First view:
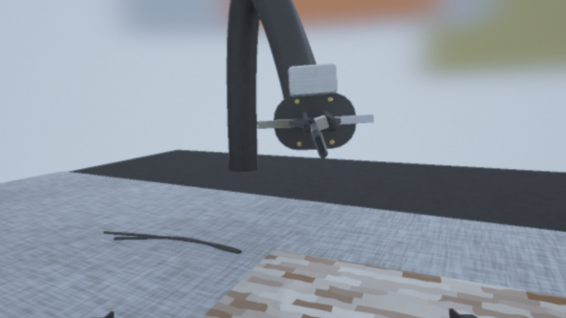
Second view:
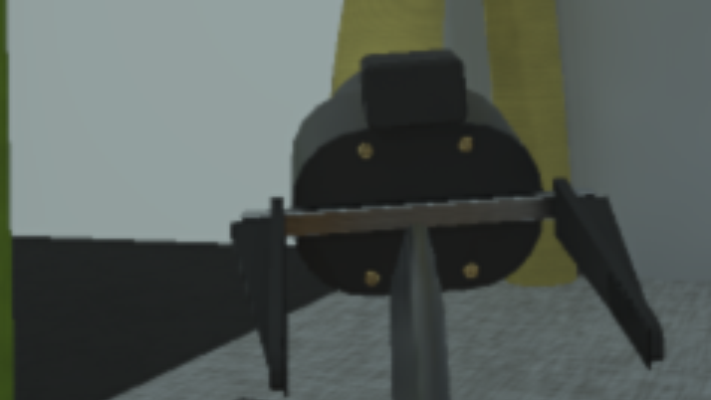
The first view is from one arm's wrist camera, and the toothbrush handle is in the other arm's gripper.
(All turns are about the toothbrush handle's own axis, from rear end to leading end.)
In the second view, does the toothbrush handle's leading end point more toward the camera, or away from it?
Away

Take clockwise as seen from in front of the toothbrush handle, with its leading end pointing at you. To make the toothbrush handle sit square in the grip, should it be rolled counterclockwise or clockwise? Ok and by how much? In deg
Clockwise, 16°

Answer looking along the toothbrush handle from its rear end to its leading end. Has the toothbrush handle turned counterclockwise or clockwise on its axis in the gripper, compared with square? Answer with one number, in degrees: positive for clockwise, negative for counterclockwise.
16

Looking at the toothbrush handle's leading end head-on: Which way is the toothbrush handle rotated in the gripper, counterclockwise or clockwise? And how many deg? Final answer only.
Counterclockwise, 16°

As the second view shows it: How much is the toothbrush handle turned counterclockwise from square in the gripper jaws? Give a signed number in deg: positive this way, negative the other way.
-16
